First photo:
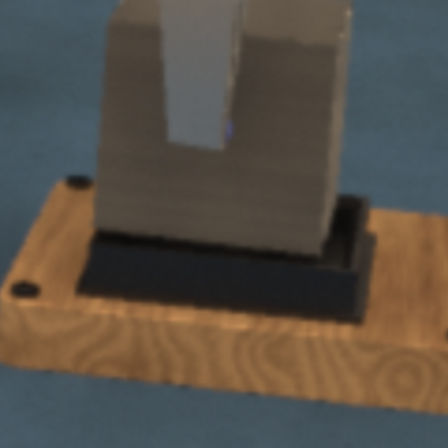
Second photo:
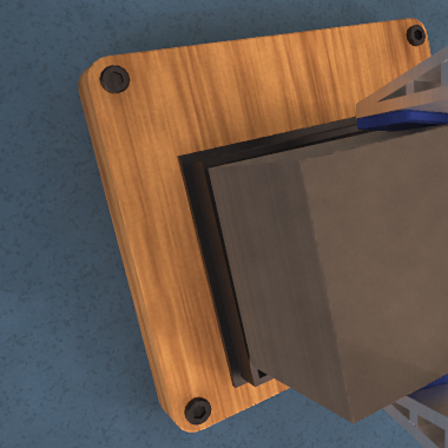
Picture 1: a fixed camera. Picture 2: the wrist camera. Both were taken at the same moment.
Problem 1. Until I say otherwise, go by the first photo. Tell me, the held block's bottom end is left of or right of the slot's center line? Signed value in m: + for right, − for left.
-0.004

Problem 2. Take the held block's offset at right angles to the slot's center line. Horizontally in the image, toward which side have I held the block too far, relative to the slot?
The left.
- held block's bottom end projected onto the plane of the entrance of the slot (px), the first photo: (217, 215)
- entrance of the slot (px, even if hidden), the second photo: (328, 242)

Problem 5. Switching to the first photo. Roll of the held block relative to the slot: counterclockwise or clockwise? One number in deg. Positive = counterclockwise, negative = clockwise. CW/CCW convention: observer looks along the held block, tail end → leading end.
-1

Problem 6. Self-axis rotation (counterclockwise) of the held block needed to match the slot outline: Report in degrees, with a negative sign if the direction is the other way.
1
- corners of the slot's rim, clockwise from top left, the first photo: (135, 177), (353, 199), (341, 265), (107, 241)
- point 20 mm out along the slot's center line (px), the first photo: (239, 127)
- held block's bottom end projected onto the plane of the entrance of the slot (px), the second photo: (315, 240)
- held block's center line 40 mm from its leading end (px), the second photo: (418, 254)
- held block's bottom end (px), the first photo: (217, 211)
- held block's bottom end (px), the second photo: (317, 240)

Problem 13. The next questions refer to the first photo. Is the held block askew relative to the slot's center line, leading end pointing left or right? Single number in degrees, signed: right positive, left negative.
-1
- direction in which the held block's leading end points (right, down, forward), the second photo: [-0.56, 0.02, 0.83]

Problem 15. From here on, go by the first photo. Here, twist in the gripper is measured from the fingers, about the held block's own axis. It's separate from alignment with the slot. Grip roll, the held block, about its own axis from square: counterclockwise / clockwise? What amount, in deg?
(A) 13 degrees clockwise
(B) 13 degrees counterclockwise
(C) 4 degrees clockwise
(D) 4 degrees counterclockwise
B

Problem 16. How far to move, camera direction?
2 mm toward the camera.

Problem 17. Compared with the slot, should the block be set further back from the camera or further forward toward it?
Further forward
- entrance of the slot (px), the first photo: (234, 219)
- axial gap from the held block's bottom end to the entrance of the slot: 0.001 m
